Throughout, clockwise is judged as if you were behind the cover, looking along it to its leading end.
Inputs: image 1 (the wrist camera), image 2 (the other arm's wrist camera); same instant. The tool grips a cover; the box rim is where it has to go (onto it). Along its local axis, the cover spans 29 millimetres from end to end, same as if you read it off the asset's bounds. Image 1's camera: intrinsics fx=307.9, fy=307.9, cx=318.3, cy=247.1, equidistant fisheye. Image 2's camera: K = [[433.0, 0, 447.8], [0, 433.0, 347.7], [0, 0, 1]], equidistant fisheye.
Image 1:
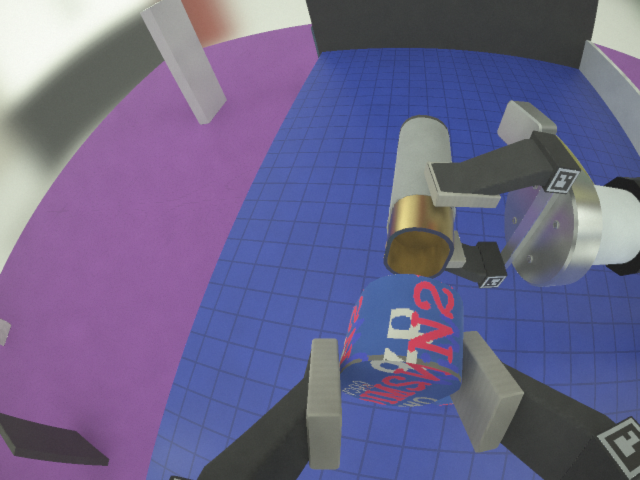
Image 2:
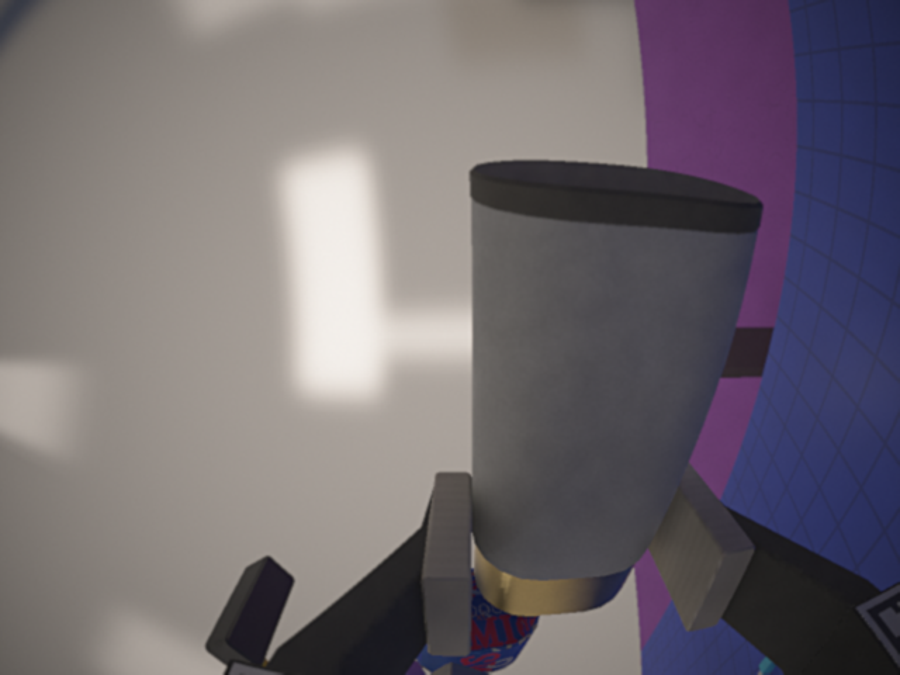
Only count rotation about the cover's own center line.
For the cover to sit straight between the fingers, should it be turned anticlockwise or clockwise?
anticlockwise
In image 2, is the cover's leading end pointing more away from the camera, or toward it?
toward
